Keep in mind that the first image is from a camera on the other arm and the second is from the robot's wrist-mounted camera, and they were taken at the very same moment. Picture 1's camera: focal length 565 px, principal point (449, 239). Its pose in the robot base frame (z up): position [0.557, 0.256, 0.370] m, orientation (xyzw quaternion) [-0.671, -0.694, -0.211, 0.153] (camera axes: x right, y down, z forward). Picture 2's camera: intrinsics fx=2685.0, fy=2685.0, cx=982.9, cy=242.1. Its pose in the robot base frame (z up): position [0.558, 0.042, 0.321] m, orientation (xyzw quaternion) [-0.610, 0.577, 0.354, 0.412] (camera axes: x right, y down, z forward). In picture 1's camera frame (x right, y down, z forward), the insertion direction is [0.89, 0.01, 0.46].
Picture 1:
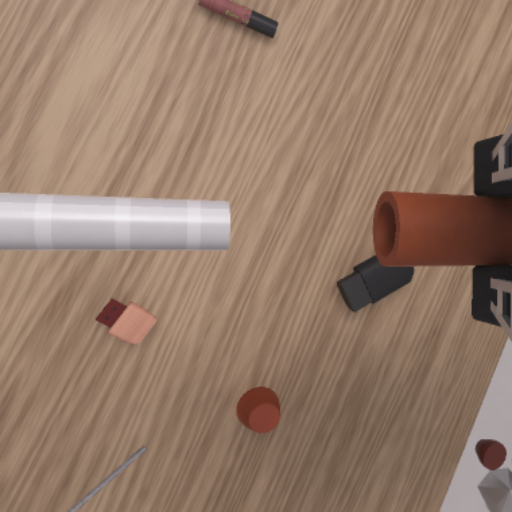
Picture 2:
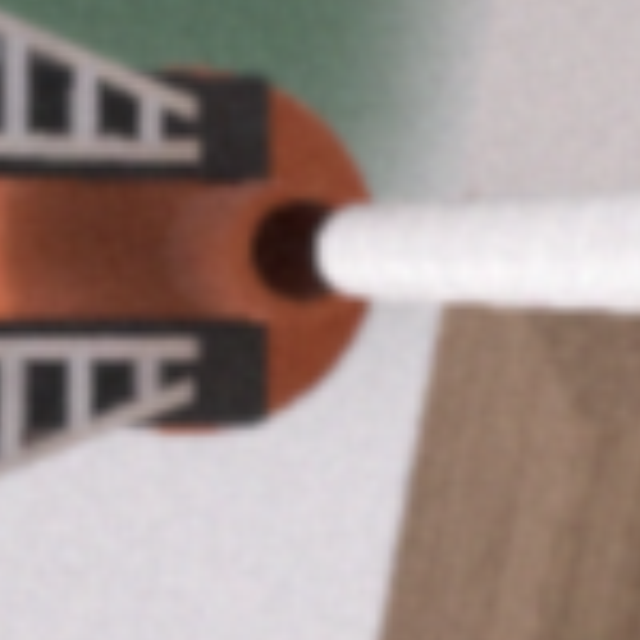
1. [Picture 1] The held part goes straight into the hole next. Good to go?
Yes. It's lined up and straight, so guide it straight in.
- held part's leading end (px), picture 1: (227, 225)
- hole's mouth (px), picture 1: (385, 228)
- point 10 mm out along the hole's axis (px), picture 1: (330, 227)
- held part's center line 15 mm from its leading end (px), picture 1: (117, 223)
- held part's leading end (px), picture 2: (365, 250)
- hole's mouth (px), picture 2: (303, 250)
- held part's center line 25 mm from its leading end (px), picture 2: (446, 249)
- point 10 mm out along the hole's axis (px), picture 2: (328, 250)
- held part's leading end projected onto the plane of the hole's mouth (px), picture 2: (294, 250)
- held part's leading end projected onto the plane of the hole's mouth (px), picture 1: (387, 228)
